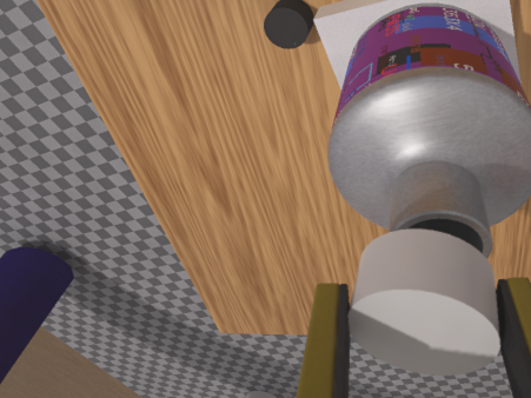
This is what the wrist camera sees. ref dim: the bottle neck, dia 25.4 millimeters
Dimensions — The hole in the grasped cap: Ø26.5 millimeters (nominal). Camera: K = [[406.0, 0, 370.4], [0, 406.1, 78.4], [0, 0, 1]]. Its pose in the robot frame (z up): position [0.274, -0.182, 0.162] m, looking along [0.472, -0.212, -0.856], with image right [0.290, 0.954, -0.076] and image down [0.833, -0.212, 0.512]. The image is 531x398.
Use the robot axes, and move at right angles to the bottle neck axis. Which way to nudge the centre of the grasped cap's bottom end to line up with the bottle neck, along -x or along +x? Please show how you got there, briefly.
Move right ≈ 3.7 mm, along [0.18, 0.98, 0.00]
Move to the far side ≈ 5.5 mm, along [0.98, -0.18, 0.00]
x: 3.7 × 0.18 + 5.5 × 0.98 = 6.1 mm
Final answer: +x

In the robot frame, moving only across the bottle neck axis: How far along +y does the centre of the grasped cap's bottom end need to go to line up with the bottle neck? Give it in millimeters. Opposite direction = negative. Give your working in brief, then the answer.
Move right ≈ 3.7 mm, along [0.18, 0.98, 0.00]
Move to the far side ≈ 5.5 mm, along [0.98, -0.18, 0.00]
y: 3.7 × 0.98 + 5.5 × -0.18 = 2.6 mm
Final answer: 2.6

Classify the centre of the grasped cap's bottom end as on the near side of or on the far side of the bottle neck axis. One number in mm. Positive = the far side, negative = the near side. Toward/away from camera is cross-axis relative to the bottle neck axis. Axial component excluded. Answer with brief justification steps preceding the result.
Leading end at (425, 273), bottle neck at (440, 247)
Gap along the axis ≈ 10.6 mm
Pushed straight on, it lands at (423, 232)
Its miss has a component of 15.0 px to the near side
Scale that way ≈ 2.7 px/mm
Offset = 15.0 / 2.7 = 5.6 mm
Final answer: -5.6

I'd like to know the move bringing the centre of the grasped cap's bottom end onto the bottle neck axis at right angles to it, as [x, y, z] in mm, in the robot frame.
[6.1, 2.7, 0.0]

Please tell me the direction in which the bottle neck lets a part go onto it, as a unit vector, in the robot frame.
[0.00, 0.00, -1.00]

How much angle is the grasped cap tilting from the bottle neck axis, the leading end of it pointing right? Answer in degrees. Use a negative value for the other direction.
6

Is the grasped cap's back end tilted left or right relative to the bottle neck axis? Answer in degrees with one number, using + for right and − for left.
-6

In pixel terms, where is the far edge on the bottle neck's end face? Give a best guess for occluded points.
(441, 277)

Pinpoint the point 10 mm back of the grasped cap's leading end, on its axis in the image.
(422, 319)

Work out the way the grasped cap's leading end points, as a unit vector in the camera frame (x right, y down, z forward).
[0.18, -0.51, 0.84]

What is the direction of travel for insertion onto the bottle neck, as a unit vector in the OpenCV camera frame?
[0.08, -0.51, 0.86]

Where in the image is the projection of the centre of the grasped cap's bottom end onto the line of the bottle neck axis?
(443, 288)
